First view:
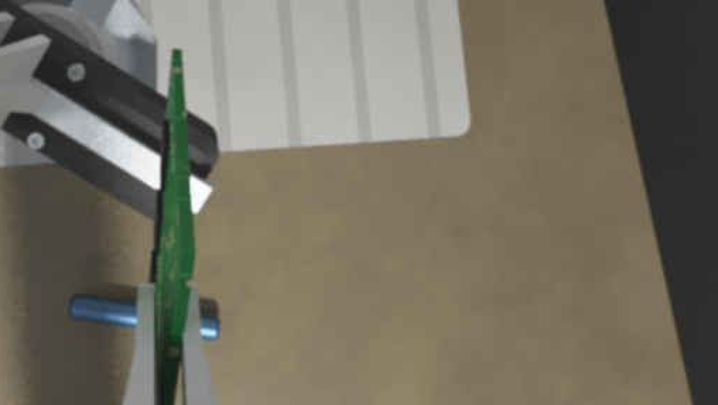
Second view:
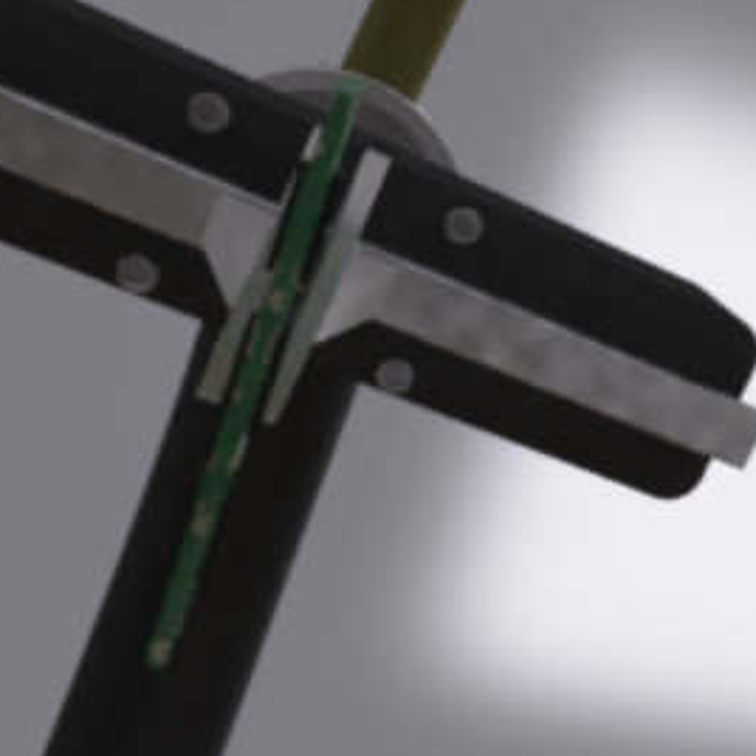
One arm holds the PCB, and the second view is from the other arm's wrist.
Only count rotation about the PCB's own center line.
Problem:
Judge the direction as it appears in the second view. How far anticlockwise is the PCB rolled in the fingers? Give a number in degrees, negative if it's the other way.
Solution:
5

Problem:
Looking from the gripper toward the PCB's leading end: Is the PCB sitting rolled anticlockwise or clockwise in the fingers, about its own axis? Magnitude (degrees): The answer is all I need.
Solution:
clockwise, 5°

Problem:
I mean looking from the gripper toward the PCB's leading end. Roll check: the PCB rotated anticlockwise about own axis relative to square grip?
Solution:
no

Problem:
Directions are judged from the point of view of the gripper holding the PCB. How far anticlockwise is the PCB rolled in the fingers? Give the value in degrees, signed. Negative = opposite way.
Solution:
-5
